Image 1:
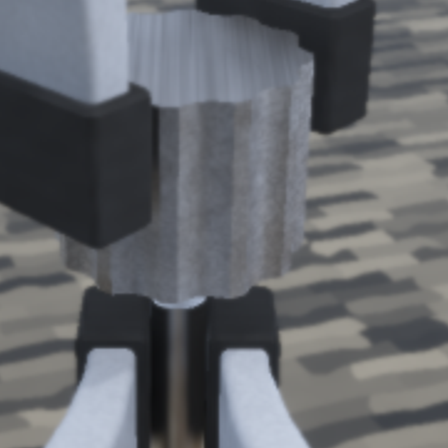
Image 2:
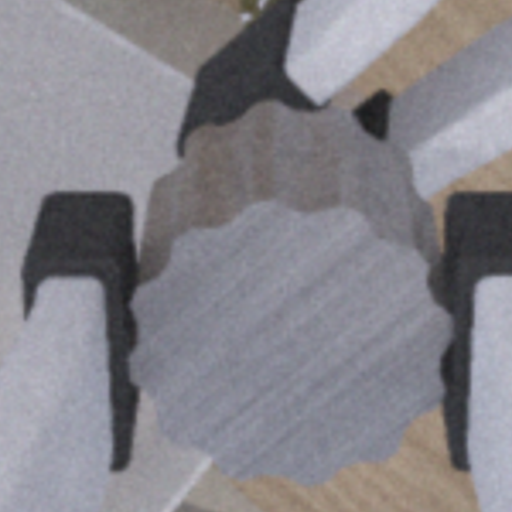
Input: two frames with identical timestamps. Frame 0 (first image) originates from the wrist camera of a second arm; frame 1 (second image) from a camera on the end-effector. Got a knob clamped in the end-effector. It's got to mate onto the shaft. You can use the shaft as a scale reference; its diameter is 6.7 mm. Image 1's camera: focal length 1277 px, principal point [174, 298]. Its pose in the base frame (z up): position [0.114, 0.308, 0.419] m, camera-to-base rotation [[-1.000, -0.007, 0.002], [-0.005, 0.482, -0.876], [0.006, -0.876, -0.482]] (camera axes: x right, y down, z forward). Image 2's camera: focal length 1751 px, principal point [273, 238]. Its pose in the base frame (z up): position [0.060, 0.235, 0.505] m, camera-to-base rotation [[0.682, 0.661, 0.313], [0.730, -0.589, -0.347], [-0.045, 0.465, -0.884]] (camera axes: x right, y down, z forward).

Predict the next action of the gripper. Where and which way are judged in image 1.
It's lined up and straight, so guide it straight on.
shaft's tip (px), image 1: [178, 293]
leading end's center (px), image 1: [178, 238]
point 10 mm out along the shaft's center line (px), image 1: [178, 217]
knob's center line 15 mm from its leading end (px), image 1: [178, 116]
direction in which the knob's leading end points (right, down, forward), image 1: [0.00, 0.85, 0.52]
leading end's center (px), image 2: [289, 235]
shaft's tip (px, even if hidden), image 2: [288, 204]
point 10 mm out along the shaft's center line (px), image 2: [288, 248]
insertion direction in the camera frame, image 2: [0.01, -0.44, 0.90]
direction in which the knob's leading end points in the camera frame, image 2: [0.01, -0.44, 0.90]
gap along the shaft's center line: 7.4 mm
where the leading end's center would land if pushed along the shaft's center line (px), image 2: [289, 203]
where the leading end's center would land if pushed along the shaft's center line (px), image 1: [178, 294]
